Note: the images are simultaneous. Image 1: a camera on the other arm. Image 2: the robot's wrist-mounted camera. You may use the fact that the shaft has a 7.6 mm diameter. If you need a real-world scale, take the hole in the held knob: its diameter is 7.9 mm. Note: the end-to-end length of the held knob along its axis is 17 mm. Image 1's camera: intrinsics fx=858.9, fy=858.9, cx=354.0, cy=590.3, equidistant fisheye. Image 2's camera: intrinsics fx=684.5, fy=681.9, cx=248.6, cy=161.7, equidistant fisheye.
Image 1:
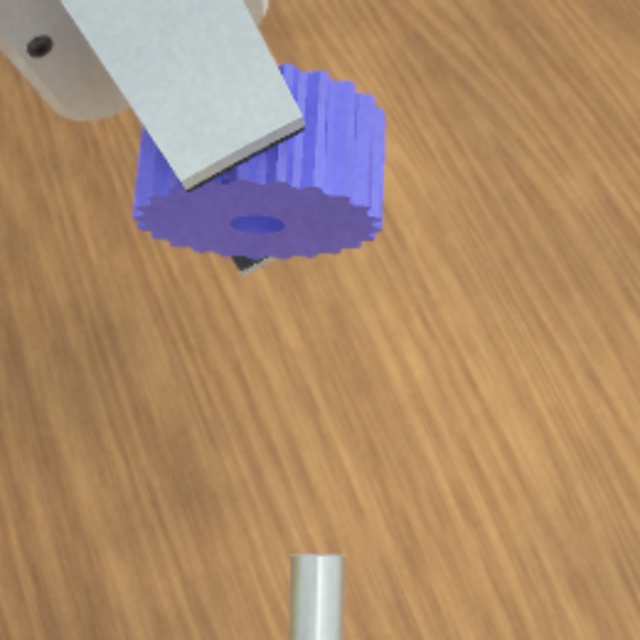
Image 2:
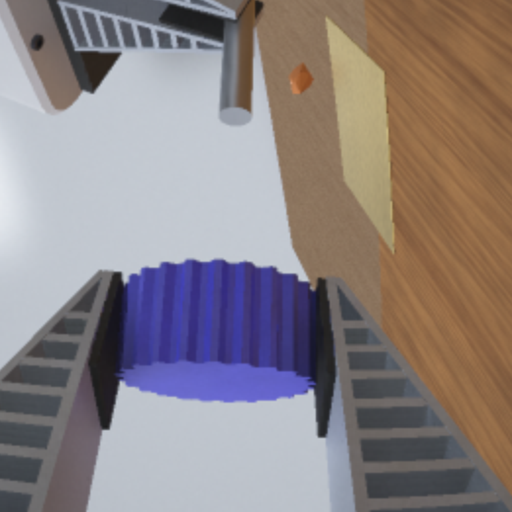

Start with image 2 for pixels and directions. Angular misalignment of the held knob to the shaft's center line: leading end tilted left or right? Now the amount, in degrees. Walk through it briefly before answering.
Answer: Leading end at [219, 294]
10 mm back along its center line: [217, 347]
If it were straight, that would be at [217, 347]
The difference has a component of 0.1 px left
At about 5.7 px/mm, that's 0.1 / 5.7 = 0.0 mm
Its tail end leans asin(0.0 / 10) = 0° that way
Final answer: 0°

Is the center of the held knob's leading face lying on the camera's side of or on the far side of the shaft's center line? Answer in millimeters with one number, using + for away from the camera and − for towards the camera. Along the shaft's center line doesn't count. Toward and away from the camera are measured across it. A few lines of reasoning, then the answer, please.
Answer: Image 2: leading end at [219, 294], shaft at [235, 116]
Image 1: leading end at [257, 224], shaft at [318, 555]
Let g be the gap along the axis, d the offset away from image 2's camera, and s the offset to the right in image 2
s ≈ -1.4 mm
In image 2 it looks 32.2 mm out along the axis: 0.82 g + 0.57 d = 32.2
In image 1 it looks -9.9 mm across the axis (right is positive): 0.99 d + 0.13 s = -9.9
Solving: g = 46.1 mm, d = -9.8 mm
Final answer: -9.8

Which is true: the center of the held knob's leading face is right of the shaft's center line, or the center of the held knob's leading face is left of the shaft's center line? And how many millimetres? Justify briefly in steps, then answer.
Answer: Leading end at [219, 294], shaft at [235, 116]
Gap along the axis ≈ 46.0 mm
Pushed straight on, it lands at [230, 90]
Its miss has a component of 6.3 px left
Scale that way ≈ 4.55 px/mm
Offset = 6.3 / 4.55 = 1.4 mm
Final answer: Left, 1.4 mm
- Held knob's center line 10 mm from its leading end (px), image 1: [262, 160]
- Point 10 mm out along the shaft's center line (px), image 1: [320, 481]
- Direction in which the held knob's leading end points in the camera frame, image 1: [-0.04, 1.00, 0.09]
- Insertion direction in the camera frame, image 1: [-0.03, 1.00, 0.09]
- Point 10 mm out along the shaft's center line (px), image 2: [233, 154]
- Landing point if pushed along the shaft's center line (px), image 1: [245, 553]
